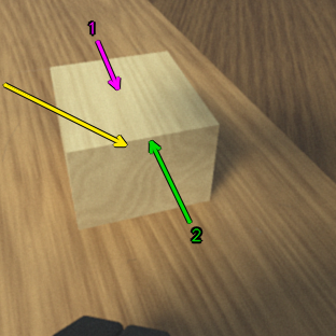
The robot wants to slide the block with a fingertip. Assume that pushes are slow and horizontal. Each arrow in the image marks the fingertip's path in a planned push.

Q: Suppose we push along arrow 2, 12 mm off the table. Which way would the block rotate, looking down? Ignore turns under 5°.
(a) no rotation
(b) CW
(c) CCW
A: c
